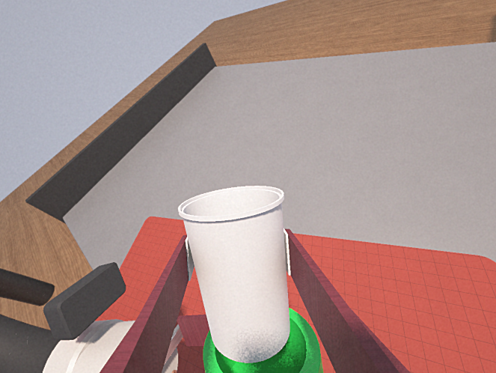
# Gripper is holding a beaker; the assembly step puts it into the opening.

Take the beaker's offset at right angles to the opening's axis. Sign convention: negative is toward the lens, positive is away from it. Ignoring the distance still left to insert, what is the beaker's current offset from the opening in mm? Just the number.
2

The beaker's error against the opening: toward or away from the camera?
Away

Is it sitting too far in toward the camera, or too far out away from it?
Too far out away from it

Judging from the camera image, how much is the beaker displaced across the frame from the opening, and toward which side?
4 mm toward the left
